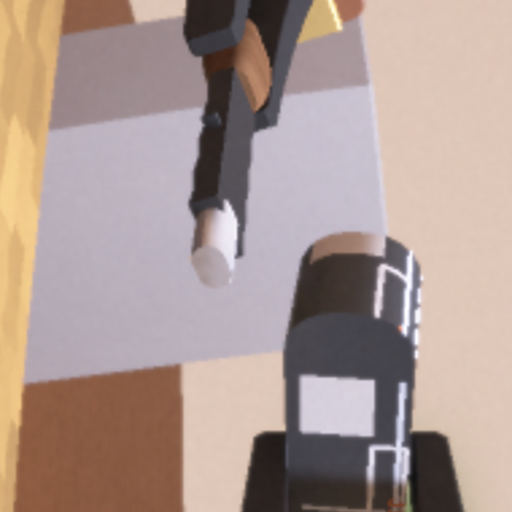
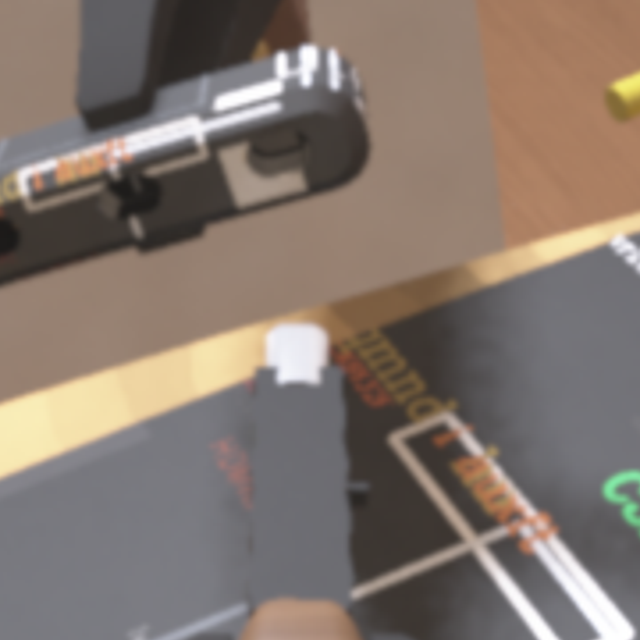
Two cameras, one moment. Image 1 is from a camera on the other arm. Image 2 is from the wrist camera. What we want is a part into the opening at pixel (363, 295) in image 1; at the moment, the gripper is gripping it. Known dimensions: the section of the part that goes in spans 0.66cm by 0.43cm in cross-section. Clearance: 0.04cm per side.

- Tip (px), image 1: [211, 267]
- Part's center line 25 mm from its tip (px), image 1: [224, 162]
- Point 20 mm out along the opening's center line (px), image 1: [375, 197]
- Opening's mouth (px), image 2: [278, 154]
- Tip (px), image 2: [297, 340]
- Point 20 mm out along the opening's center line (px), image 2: [275, 226]
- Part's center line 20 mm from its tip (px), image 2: [298, 449]
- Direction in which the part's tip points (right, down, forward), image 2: [0.02, -0.68, 0.73]
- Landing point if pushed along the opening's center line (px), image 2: [297, 307]
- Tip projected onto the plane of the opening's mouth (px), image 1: [199, 309]

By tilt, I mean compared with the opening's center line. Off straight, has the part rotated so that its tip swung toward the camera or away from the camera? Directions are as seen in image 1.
Toward the camera

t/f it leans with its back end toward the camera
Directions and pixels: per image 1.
false

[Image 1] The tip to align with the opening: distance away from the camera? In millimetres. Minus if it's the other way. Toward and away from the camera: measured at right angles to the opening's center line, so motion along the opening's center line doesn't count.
-6.8

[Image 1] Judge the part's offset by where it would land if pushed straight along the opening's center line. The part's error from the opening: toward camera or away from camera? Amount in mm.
Away from camera, 6.8 mm.

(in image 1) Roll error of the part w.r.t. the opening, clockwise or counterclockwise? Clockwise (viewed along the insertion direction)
Clockwise

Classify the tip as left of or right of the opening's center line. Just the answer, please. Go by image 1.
Left

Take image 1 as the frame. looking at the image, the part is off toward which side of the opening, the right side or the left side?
the left side

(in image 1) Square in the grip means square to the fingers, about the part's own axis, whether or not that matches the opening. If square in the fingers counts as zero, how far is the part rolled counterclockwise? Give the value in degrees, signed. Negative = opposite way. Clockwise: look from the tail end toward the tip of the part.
0

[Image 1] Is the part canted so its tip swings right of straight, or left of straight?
Right
